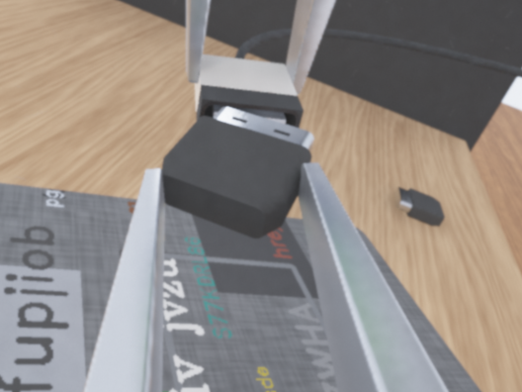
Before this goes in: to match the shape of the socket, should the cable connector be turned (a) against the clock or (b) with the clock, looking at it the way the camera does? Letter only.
b

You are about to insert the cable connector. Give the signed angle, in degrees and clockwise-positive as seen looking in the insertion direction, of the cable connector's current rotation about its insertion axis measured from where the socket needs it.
-6°

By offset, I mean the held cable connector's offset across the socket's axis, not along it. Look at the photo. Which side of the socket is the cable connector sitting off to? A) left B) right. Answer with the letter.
B

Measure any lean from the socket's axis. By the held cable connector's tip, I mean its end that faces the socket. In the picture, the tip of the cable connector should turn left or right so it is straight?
left

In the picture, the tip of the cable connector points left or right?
right

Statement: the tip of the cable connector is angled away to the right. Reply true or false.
true

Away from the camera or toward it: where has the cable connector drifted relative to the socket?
Toward it

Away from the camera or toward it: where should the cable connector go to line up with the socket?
Away from it

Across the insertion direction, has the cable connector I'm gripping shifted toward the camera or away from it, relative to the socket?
It has shifted toward the camera.

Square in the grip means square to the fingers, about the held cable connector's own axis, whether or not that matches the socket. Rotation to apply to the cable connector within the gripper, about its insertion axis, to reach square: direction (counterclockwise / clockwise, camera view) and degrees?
counterclockwise, 3°

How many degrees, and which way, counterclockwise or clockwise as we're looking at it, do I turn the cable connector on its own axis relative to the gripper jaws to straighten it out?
3 degrees counterclockwise

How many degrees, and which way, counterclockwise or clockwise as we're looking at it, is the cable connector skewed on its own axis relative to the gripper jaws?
3 degrees clockwise
